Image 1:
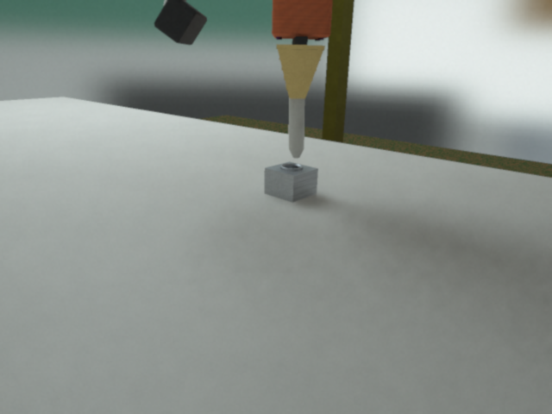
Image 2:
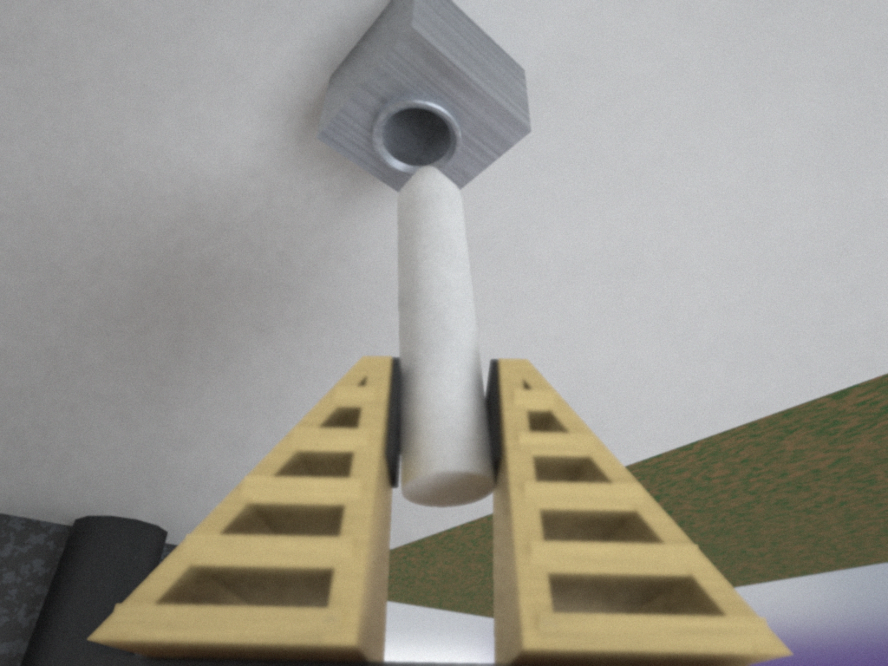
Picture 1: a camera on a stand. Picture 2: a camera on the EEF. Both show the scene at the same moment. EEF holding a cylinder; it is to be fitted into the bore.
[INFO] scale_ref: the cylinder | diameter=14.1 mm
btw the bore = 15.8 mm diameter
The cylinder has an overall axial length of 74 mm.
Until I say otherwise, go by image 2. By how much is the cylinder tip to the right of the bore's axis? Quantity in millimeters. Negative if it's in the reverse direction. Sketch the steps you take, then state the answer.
Tip at (427, 176), bore at (416, 141)
Gap along the axis ≈ 7.1 mm
Pushed straight in, it lands at (429, 156)
Its miss has a component of 13.5 px right
Scale that way ≈ 4.35 px/mm
Offset = 13.5 / 4.35 = 3.1 mm
Final answer: 3.1
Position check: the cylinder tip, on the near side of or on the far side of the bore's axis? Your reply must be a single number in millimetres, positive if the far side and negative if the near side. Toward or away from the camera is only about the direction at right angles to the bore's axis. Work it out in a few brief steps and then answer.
Image 2: tip at (427, 176), bore at (416, 141)
Image 1: tip at (296, 157), bore at (291, 165)
Let g be the gap along the axis, d the offset away from image 2's camera, and s the offset to the right in image 2
s ≈ 3.1 mm
In image 2 it looks 7.3 mm out along the axis: 0.61 g + 0.8 d - 0.01 s = 7.3
In image 1 it looks 7.6 mm out along the axis: 0.97 g - 0.01 d + 0.25 s = 7.6
Solving: g = 7.1 mm, d = 3.8 mm
Final answer: 3.8
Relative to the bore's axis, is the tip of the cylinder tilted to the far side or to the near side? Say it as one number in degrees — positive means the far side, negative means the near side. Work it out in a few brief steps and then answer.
Tip at (427, 176)
50 mm back along its center line: (439, 360)
If it were straight, that would be at (418, 365)
The difference has a component of 5.6 px to the near side
At about 3.0 px/mm, that's 5.6 / 3.0 = 1.9 mm
Its rear end leans asin(1.9 / 50) = 2° that way, so its tip points to the far side
Final answer: 2
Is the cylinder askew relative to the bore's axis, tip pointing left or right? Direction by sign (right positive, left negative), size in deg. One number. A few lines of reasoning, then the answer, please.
Tip at (427, 176)
50 mm back along its center line: (439, 360)
If it were straight, that would be at (418, 365)
The difference has a component of 20.7 px right
At about 5.68 px/mm, that's 20.7 / 5.68 = 3.6 mm
Its rear end leans asin(3.6 / 50) = 4° that way, so its tip points left
Final answer: -4
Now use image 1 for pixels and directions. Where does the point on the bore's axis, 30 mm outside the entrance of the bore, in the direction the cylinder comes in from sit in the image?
(293, 133)
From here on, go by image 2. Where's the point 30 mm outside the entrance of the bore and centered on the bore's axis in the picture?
(409, 238)
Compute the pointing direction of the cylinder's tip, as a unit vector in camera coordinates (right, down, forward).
[-0.06, -0.80, 0.60]
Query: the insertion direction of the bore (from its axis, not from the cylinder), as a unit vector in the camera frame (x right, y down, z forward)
[0.02, -0.82, 0.57]
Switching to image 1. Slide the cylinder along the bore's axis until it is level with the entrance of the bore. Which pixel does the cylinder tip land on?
(295, 165)
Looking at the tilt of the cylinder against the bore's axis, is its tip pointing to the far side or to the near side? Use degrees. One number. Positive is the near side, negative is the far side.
4
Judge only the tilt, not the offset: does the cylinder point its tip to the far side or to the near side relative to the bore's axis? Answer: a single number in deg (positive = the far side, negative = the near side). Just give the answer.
-4
